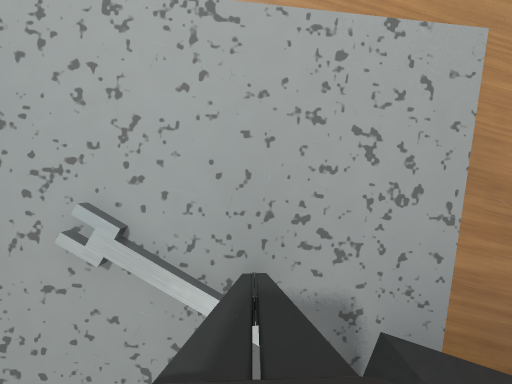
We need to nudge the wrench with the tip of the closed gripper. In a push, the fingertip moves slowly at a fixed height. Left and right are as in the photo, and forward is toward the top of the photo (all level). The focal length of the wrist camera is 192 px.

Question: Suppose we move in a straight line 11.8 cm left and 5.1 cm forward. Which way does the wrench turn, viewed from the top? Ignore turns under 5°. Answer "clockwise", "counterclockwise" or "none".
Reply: counterclockwise

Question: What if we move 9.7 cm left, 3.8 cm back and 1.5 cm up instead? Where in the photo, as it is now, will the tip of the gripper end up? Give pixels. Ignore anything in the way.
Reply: [91, 362]
